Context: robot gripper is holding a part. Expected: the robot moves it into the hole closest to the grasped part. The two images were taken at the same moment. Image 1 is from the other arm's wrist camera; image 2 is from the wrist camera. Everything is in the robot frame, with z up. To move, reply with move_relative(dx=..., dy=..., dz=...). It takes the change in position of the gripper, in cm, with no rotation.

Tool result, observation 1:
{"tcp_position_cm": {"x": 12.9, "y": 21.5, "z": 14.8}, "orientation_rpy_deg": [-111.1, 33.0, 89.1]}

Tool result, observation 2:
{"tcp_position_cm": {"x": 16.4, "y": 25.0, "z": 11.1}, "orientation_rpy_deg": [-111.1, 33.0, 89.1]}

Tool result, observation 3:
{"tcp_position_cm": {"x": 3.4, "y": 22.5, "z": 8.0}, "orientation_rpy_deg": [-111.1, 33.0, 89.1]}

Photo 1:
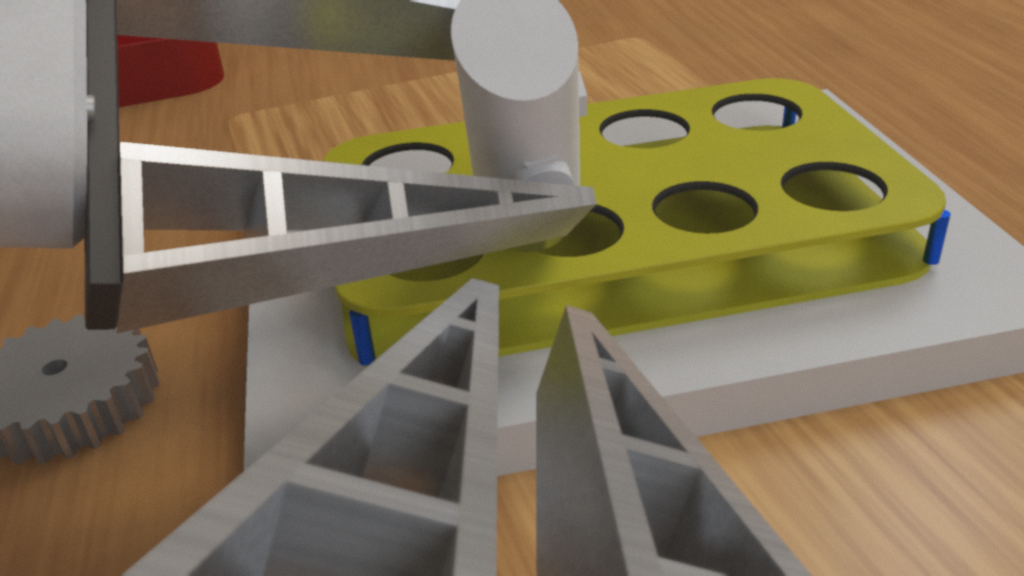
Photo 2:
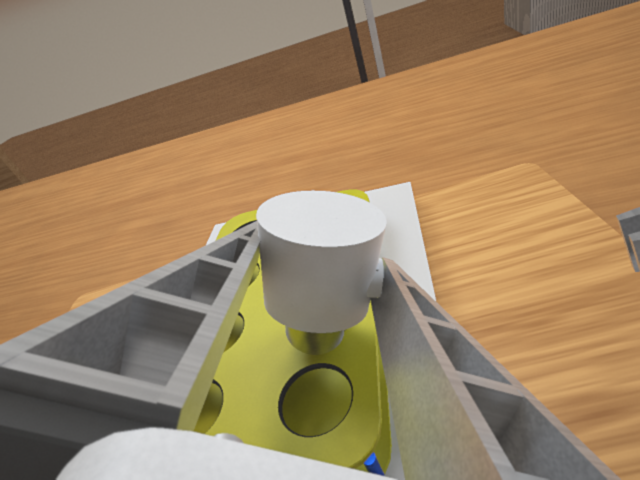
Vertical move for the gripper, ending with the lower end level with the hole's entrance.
move_relative(dx=0.0, dy=0.0, dz=-0.5)
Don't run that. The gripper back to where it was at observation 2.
move_relative(dx=13.0, dy=2.5, dz=3.1)
